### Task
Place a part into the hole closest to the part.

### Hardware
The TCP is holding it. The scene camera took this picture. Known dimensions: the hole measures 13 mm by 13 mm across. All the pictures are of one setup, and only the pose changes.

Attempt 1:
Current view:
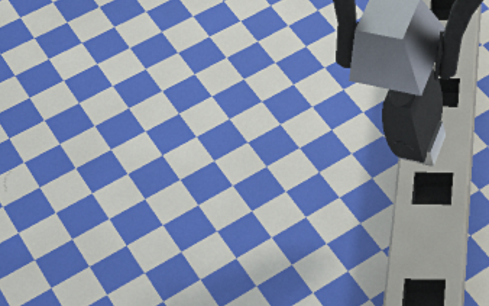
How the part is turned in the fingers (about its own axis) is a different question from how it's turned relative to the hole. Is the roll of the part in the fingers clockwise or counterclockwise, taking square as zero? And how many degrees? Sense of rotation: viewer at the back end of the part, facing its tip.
Clockwise, 15°
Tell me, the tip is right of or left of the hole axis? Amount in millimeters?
Left, 1.8 mm
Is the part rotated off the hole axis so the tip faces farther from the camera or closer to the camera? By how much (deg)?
Farther, 4°
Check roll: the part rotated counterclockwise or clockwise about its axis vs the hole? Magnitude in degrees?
Clockwise, 16°
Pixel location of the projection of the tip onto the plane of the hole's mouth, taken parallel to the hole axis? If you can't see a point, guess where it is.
(427, 188)
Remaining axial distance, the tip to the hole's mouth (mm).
19.7 mm

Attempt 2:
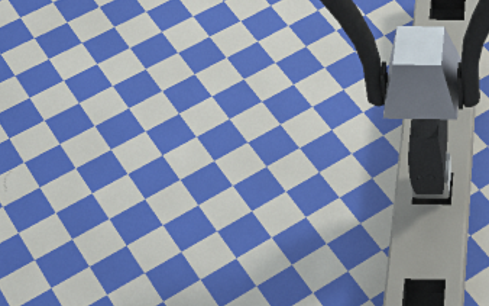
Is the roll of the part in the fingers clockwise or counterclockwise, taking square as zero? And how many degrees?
0°
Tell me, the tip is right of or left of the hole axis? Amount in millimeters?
0.0 mm
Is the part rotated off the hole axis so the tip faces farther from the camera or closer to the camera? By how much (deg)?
0°
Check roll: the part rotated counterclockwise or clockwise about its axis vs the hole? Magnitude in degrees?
0°
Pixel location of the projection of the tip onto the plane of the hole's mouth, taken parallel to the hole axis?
(432, 188)
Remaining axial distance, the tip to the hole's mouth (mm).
0.3 mm

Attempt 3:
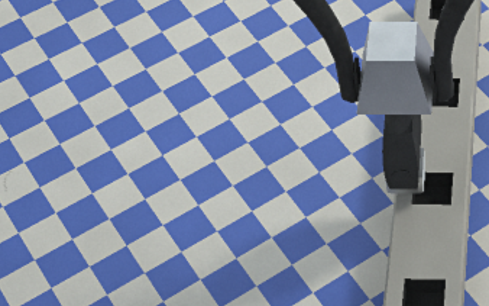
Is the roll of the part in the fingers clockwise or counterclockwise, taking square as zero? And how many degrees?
0°
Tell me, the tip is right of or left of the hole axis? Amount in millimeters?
Left, 8.2 mm
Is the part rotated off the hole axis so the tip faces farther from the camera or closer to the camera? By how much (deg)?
Farther, 1°
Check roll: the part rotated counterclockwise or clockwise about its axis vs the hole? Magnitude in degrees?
Counterclockwise, 2°
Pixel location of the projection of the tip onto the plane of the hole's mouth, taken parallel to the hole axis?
(407, 185)
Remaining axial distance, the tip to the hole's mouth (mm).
1.6 mm

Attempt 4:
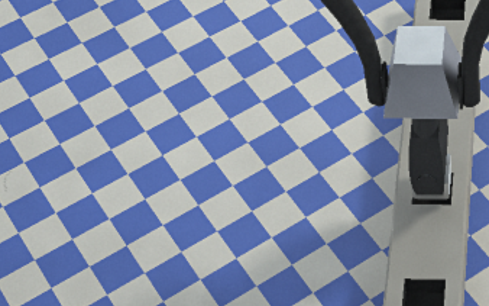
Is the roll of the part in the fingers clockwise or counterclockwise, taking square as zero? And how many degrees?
0°
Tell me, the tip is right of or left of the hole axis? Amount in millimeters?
0.0 mm
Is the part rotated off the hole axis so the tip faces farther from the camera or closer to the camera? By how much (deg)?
0°
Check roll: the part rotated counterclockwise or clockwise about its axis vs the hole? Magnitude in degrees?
0°
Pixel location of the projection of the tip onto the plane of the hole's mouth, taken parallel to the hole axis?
(432, 188)
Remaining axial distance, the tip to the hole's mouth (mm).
0.2 mm

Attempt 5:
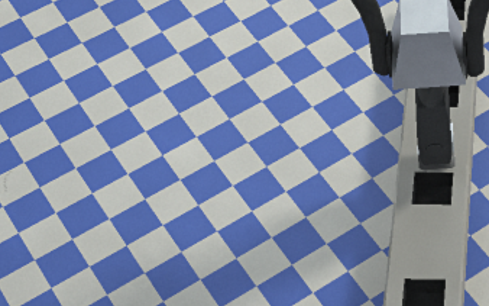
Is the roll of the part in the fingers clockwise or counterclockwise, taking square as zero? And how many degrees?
Counterclockwise, 6°
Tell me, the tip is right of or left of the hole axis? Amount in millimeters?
Right, 2.4 mm
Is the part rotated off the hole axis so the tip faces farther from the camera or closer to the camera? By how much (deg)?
0°
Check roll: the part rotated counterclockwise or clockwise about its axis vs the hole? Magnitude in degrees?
Counterclockwise, 6°
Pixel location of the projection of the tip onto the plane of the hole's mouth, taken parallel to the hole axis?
(437, 162)
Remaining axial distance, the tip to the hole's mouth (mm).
2.2 mm

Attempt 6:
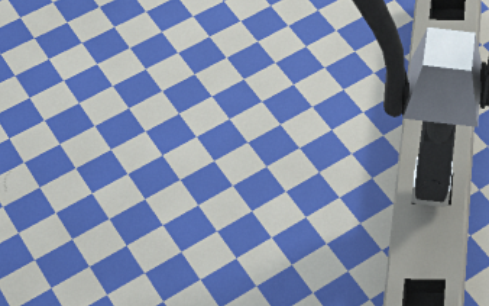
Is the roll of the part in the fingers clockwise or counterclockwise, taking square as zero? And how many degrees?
Clockwise, 17°
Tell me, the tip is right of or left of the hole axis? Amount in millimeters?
Left, 0.9 mm
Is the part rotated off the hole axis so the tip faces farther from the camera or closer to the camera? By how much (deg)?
0°
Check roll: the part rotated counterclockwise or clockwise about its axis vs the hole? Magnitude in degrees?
Clockwise, 1°
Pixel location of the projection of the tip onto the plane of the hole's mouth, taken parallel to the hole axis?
(430, 199)
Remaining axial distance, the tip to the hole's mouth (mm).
2.4 mm

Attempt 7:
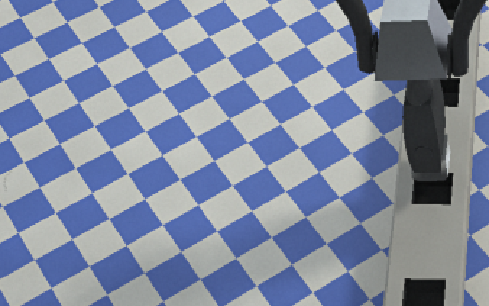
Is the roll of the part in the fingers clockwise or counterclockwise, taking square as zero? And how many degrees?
Clockwise, 1°
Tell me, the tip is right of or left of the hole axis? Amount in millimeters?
Right, 0.5 mm
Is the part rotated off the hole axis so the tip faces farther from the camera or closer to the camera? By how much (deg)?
Closer, 9°
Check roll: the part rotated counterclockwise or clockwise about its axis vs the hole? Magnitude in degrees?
0°
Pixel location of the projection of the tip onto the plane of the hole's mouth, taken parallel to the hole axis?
(432, 173)
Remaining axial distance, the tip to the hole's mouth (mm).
1.1 mm

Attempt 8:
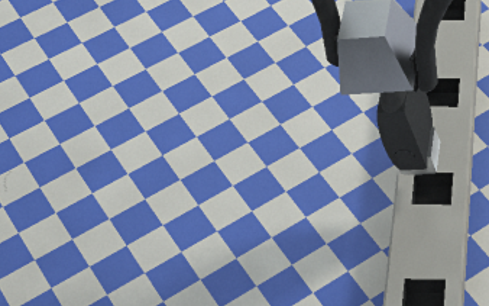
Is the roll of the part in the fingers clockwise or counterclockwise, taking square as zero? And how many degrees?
Counterclockwise, 17°
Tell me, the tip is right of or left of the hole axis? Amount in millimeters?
Left, 2.4 mm
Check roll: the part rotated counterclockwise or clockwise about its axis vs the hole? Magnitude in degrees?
Clockwise, 3°
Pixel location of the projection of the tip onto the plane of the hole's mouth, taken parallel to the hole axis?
(424, 182)
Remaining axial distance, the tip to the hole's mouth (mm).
10.4 mm
